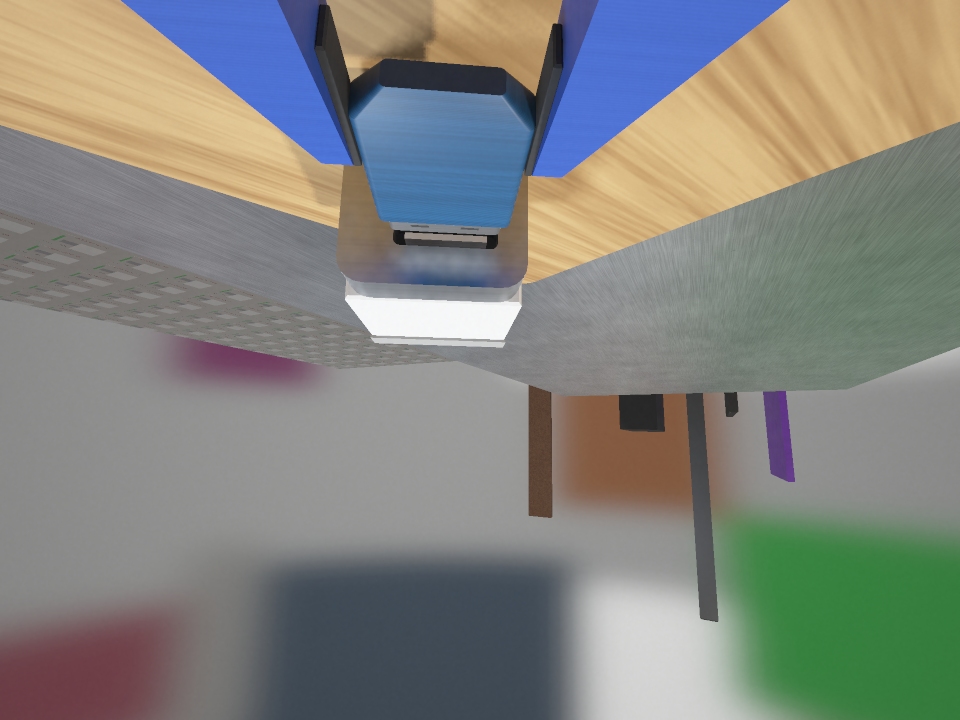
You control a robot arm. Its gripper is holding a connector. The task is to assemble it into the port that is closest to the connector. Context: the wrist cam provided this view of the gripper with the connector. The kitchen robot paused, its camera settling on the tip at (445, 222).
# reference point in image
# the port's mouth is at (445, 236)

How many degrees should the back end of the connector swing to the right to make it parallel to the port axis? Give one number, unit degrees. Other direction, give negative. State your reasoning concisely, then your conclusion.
Tip at (445, 222)
30 mm back along its center line: (444, 148)
If it were straight, that would be at (443, 152)
The difference has a component of 1.2 px to the right
At about 4.85 px/mm, that's 1.2 / 4.85 = 0.2 mm
Its back end leans asin(0.2 / 30) = 0° that way
=> 0
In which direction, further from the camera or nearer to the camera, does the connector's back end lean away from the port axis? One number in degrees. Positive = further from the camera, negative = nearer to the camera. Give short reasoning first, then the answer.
Tip at (445, 222)
30 mm back along its center line: (444, 148)
If it were straight, that would be at (443, 152)
The difference has a component of 4.6 px further from the camera
At about 4.36 px/mm, that's 4.6 / 4.36 = 1.1 mm
Its back end leans asin(1.1 / 30) = 2° that way, so its tip points nearer to the camera
=> 2
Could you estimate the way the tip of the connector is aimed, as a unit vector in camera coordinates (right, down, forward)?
[-0.07, 0.21, 0.97]
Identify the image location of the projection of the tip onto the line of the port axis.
(445, 223)
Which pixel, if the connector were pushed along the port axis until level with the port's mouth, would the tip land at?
(445, 235)
